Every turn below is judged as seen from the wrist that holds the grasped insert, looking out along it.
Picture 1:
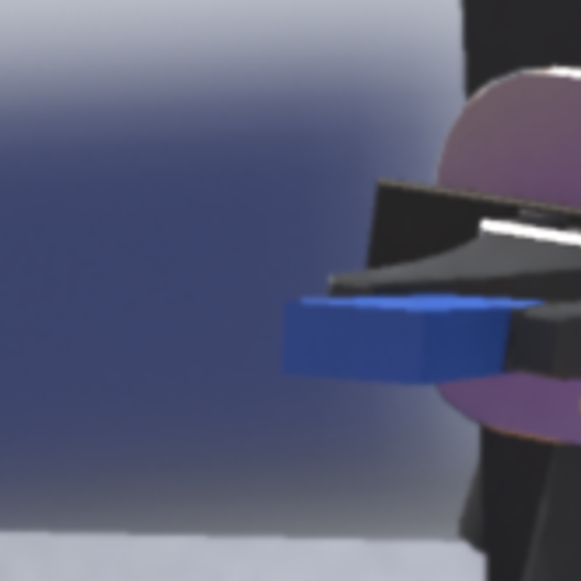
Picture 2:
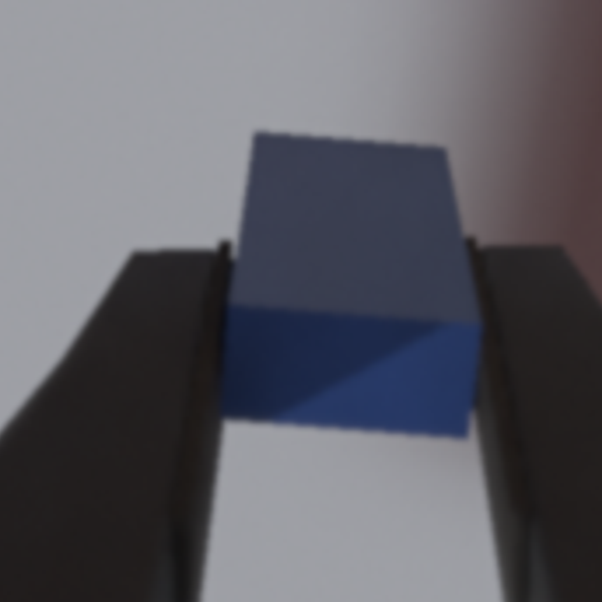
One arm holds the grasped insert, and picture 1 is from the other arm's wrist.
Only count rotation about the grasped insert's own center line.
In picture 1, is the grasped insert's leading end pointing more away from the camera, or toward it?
Toward
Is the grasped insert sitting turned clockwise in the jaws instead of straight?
Yes
